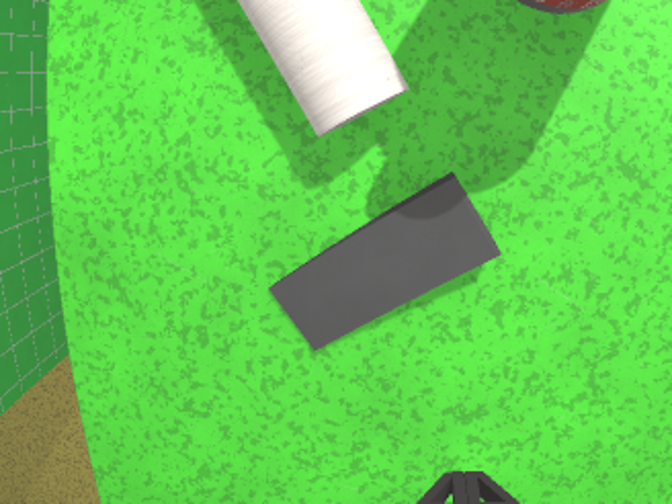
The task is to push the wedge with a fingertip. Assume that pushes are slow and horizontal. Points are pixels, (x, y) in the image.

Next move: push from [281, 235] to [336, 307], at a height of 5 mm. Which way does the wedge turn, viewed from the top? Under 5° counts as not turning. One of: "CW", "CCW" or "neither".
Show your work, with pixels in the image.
In the image, it goes mostly down.
The center of mass is at [403, 252].
The push's line passes left of the center of mass.
Pushing down, left of the center of mass, turns it counterclockwise.
Answer: CCW
